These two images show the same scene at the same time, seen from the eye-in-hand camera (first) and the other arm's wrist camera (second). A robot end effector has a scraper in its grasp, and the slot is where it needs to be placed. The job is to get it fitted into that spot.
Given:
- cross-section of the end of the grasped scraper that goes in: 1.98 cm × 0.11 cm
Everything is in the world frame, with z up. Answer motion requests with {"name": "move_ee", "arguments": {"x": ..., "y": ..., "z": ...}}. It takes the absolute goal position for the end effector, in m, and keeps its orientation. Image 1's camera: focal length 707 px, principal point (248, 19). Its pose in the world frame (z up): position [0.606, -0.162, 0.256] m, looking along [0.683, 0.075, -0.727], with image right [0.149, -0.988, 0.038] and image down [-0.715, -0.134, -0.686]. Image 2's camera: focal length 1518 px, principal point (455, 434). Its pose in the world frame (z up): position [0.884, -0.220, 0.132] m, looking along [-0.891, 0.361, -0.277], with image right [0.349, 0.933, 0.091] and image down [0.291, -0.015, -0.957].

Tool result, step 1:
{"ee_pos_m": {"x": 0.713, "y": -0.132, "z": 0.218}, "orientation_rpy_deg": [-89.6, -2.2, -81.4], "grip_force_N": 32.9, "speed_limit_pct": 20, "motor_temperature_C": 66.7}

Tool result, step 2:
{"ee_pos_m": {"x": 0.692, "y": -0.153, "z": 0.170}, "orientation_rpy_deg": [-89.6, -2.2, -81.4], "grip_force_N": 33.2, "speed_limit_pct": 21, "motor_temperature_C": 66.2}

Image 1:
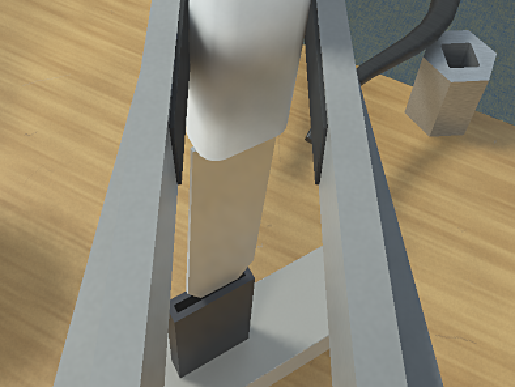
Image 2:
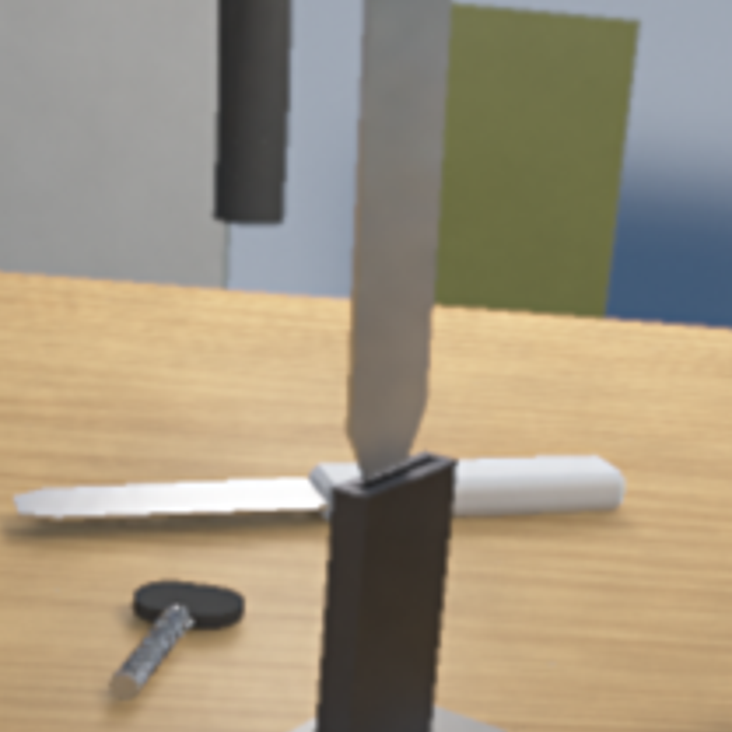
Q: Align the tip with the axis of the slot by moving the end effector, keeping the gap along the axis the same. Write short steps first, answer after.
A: Now at {"x": 0.692, "y": -0.153, "z": 0.170}
Move by {"x": -0.001, "y": 0.002, "z": 0.000}
x: 0.692 - 0.001 = 0.691
y: -0.153 + 0.002 = -0.151
z: 0.170 + 0.000 = 0.170
=> {"name": "move_ee", "arguments": {"x": 0.691, "y": -0.151, "z": 0.170}}

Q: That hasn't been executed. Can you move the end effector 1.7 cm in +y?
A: {"name": "move_ee", "arguments": {"x": 0.692, "y": -0.136, "z": 0.170}}
